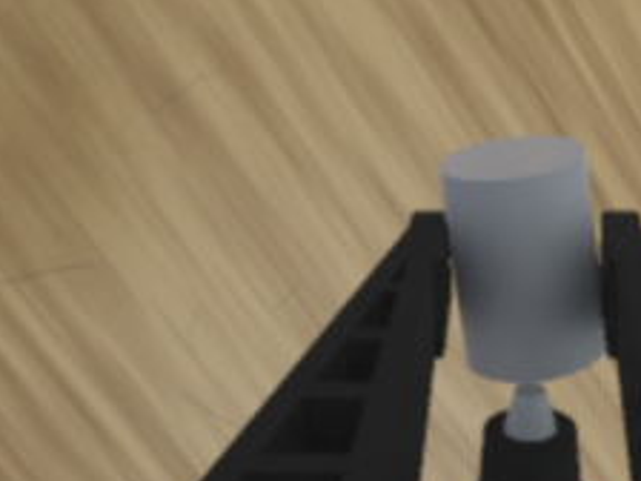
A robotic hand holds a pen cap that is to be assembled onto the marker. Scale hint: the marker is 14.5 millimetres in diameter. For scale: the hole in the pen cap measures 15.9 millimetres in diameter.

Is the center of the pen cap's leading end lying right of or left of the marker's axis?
Right
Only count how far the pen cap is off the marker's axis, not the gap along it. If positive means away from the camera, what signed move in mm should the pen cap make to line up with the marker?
-1.5 mm
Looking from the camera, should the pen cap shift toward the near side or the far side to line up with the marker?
Near side
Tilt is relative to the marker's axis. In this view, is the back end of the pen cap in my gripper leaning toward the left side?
Yes
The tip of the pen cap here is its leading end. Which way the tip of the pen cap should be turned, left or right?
It should be turned to the left.
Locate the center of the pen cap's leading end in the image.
(536, 352)
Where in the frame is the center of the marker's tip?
(530, 389)
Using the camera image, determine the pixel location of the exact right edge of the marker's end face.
(545, 389)
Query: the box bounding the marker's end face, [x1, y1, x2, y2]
[514, 382, 545, 397]
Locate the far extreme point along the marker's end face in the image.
(530, 382)
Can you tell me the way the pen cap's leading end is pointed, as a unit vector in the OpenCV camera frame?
[0.12, 0.97, 0.23]
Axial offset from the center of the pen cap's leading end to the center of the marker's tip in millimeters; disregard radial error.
4.9 mm
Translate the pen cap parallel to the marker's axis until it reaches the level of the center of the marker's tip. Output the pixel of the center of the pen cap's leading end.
(536, 385)
